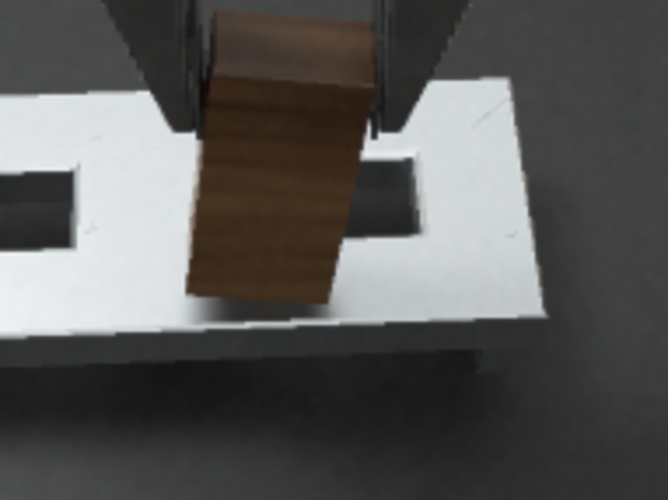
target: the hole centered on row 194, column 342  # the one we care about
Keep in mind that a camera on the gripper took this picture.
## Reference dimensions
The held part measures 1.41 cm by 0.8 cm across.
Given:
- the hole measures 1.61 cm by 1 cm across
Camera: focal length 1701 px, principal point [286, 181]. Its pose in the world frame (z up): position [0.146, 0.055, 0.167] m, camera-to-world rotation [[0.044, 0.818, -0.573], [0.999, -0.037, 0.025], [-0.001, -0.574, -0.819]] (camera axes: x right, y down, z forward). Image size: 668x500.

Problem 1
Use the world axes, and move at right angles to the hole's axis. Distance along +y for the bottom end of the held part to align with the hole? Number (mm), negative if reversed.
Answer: 9.4
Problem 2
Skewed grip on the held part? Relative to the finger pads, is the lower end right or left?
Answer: Left
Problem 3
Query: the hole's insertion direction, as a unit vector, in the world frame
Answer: [0.00, 0.00, -1.00]
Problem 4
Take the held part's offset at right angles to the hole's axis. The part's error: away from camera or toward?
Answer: Toward the camera.
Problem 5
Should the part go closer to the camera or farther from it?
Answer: Farther
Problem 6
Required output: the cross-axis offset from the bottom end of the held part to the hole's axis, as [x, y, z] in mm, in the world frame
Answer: [-11.8, 9.4, 0.0]
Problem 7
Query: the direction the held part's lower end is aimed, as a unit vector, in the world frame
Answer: [0.10, -0.12, -0.99]
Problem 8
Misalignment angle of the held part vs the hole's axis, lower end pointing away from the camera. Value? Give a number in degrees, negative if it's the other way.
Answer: -6
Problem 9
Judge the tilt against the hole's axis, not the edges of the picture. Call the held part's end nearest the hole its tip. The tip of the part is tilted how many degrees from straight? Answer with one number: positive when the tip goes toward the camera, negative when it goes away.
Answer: +6°
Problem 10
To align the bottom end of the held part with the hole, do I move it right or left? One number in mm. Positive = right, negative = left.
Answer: 8.7
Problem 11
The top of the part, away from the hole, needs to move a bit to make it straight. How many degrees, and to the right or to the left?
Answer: 7° to the left
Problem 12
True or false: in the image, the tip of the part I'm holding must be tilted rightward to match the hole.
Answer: True
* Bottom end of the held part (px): [257, 269]
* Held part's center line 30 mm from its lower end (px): [292, 56]
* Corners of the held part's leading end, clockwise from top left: [187, 234], [326, 243], [327, 306], [185, 297]
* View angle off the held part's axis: 39 deg
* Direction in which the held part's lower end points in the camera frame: [-0.12, 0.65, 0.75]
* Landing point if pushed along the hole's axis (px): [257, 293]
